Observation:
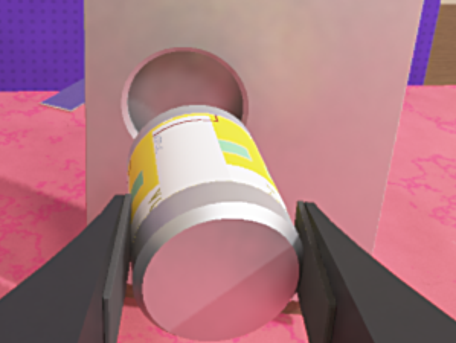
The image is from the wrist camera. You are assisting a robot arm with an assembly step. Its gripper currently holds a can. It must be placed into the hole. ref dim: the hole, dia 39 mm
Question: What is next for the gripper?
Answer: Swing the can's rear end 12° left, pivoting on its leading end. Move the can 5 mm left and 4 mm towards the camera. Then slide it straight in.
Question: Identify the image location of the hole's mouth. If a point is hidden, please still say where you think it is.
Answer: (184, 107)
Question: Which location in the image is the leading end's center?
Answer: (190, 159)
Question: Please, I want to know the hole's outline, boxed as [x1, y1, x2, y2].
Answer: [126, 52, 243, 159]
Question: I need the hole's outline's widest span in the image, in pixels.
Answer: 117
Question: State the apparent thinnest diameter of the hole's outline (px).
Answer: 107
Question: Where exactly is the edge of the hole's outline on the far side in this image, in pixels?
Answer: (176, 158)
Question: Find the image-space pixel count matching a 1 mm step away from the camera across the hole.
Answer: 2.8
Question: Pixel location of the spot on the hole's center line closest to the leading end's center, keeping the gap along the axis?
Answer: (177, 143)
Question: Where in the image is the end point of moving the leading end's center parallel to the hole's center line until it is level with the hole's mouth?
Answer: (196, 121)
